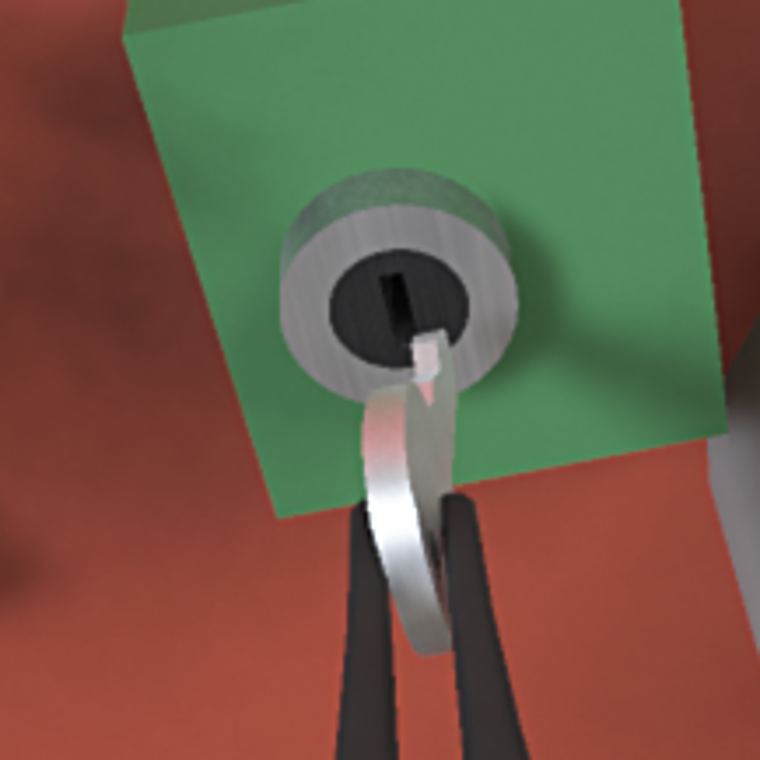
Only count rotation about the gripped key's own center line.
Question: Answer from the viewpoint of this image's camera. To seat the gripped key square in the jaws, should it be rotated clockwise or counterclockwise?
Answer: Clockwise
